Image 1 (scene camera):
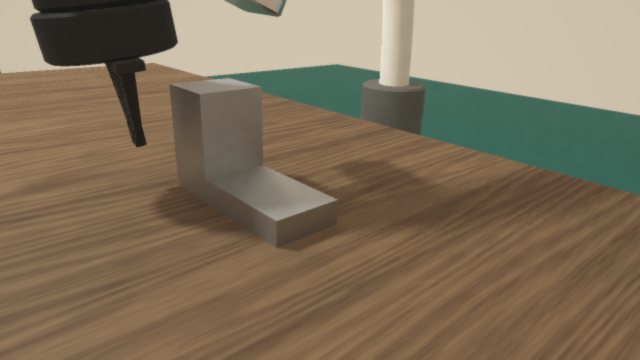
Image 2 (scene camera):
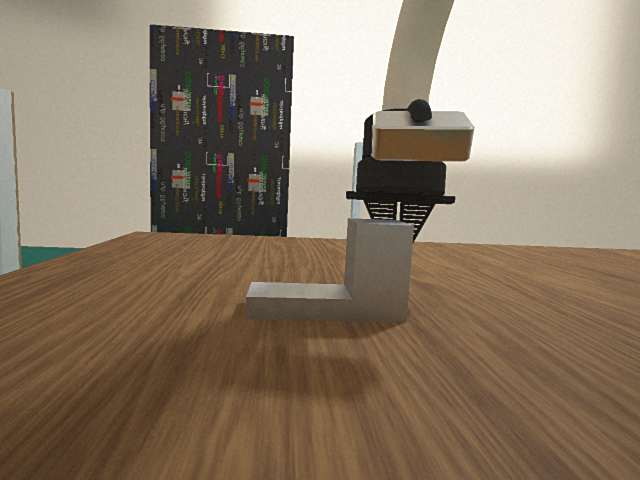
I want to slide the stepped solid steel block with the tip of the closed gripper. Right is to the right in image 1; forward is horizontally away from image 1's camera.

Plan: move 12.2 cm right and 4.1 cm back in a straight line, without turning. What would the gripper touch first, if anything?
The stepped solid steel block
